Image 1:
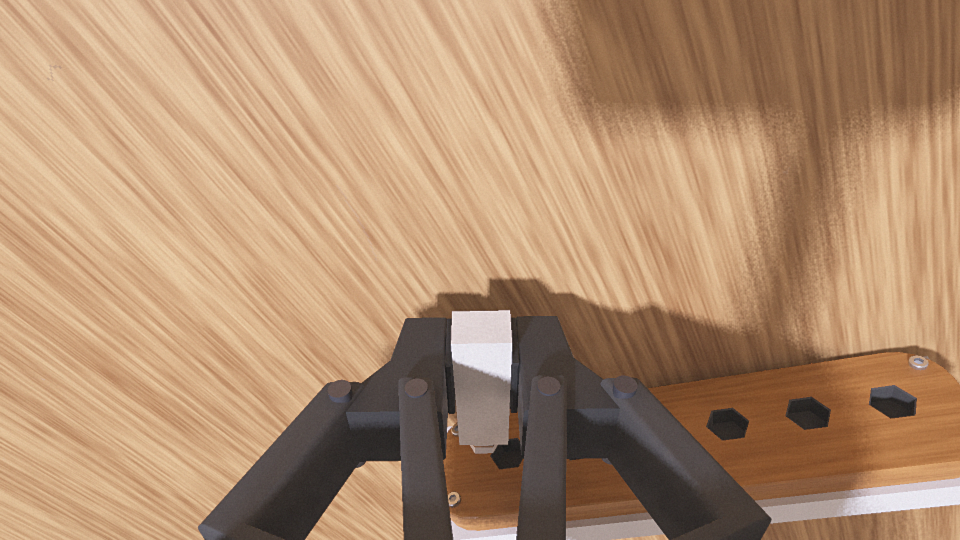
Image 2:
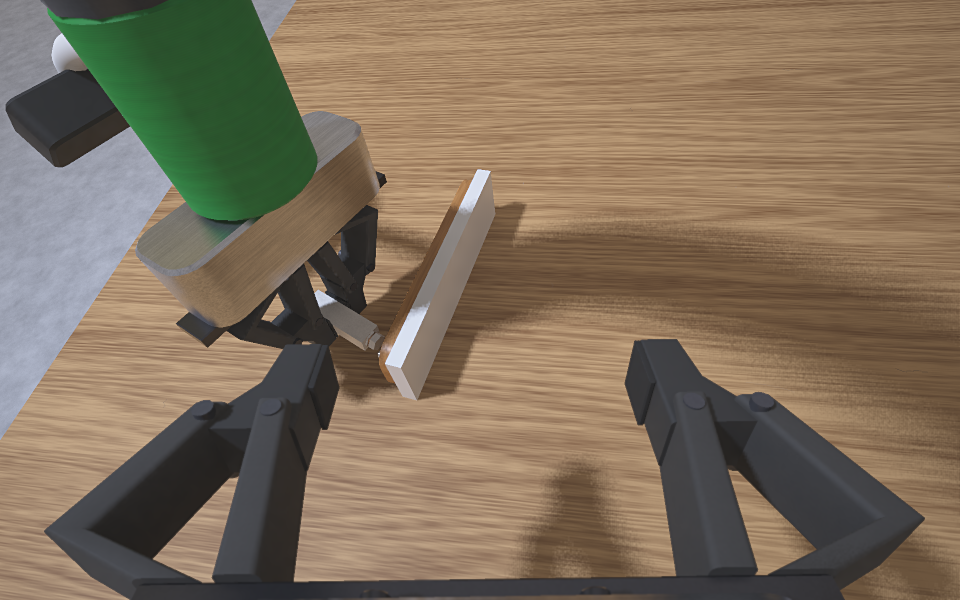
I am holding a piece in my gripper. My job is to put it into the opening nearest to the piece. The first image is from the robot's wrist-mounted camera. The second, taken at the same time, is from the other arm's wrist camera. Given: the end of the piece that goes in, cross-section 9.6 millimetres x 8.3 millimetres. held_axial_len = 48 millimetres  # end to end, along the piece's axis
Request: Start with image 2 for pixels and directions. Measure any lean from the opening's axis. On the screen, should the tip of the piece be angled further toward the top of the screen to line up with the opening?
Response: Yes
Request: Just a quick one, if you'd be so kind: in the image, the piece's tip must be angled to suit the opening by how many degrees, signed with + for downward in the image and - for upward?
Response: -16°
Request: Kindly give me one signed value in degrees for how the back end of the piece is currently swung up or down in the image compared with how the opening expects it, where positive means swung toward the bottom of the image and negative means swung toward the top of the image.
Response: -16°
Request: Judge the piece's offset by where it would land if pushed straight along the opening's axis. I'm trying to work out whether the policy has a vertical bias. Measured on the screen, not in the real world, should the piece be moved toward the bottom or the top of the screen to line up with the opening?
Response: Top
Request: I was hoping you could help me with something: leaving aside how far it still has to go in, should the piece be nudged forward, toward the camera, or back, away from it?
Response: back
